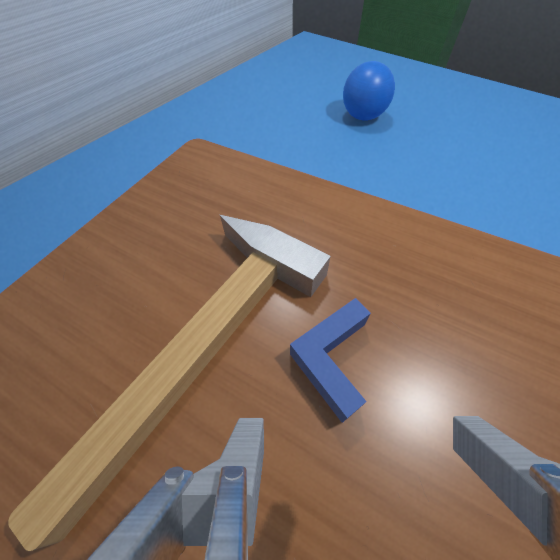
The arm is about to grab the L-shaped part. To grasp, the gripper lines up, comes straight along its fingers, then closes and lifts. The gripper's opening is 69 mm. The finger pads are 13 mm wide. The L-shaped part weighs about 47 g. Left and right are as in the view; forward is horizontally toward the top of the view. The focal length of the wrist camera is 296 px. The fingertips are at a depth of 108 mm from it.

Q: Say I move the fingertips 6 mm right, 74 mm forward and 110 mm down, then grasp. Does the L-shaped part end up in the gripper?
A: Yes.
